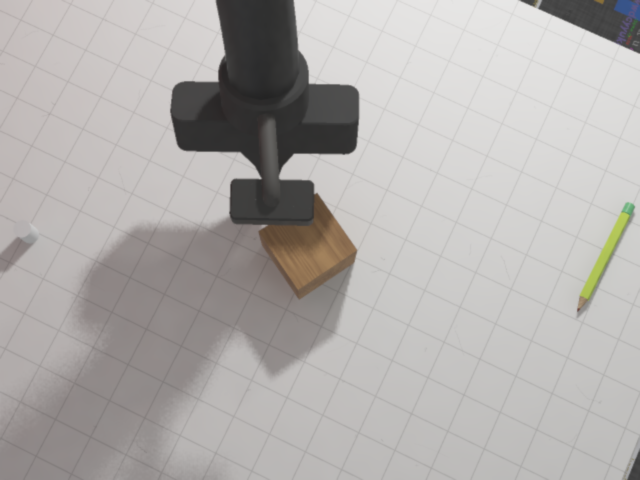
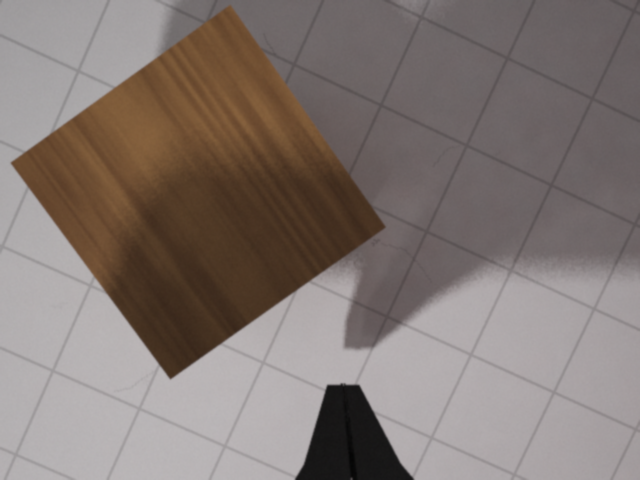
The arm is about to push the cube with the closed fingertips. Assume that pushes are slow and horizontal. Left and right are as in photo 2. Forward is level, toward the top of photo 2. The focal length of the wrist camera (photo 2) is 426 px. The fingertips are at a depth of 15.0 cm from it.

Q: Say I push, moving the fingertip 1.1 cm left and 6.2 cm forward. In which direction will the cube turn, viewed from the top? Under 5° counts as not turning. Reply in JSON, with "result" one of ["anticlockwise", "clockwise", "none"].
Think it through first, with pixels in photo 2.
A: The push goes from (342, 393) to (310, 217).
In photo 2, it goes mostly up.
The center of mass is at (227, 201). Projected to the push's height, it's at (235, 203).
The push's line passes right of the center of mass.
Pushing up, right of the center of mass, turns it counterclockwise.
Answer: {"result": "anticlockwise"}

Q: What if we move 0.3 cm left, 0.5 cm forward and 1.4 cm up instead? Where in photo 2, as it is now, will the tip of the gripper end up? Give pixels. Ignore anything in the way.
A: (336, 396)

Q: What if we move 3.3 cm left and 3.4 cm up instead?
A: (229, 444)

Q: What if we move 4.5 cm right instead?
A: (470, 393)

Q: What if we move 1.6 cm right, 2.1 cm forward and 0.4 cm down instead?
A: (386, 332)
